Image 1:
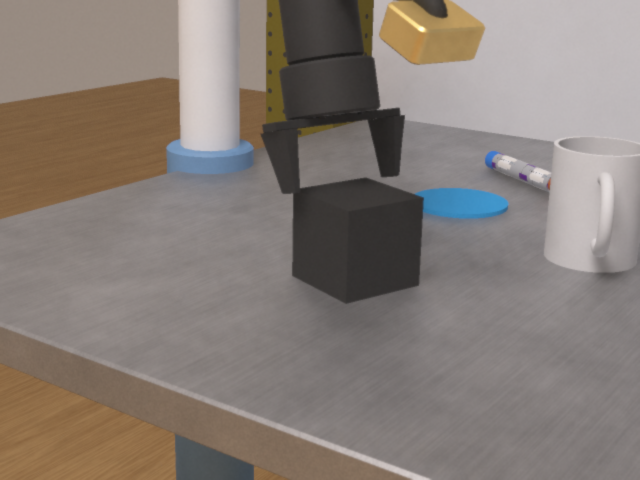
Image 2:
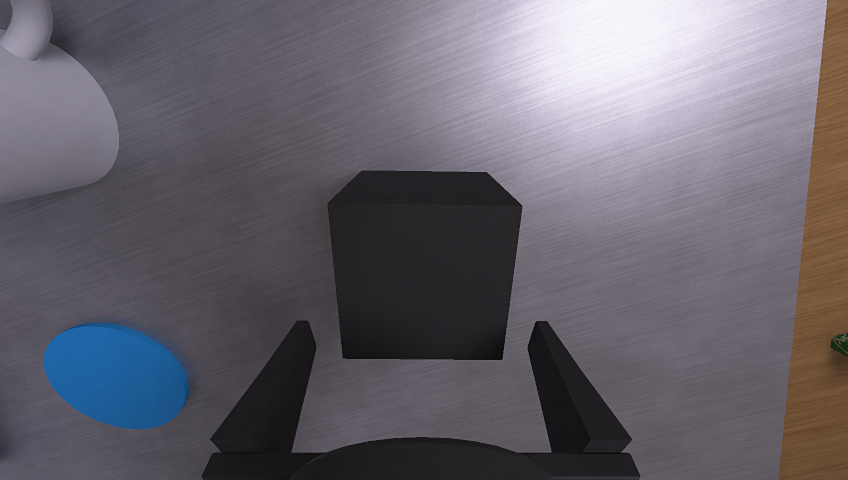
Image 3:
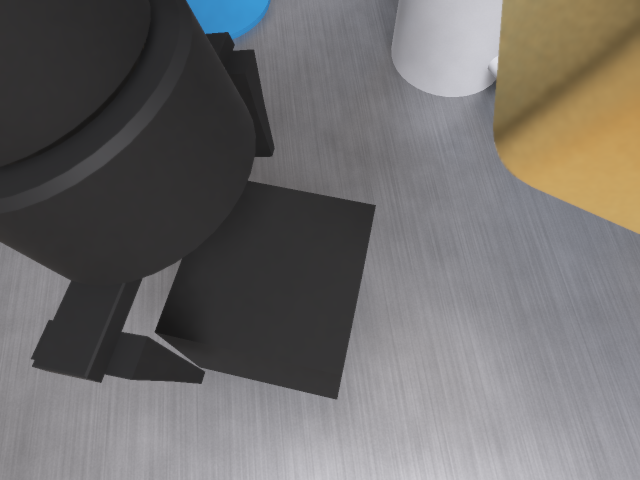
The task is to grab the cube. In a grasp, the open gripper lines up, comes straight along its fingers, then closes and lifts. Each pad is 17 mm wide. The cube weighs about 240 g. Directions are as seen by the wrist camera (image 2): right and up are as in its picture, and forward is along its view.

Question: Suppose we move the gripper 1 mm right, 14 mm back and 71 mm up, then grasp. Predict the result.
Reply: The fingers miss it, and close on air.
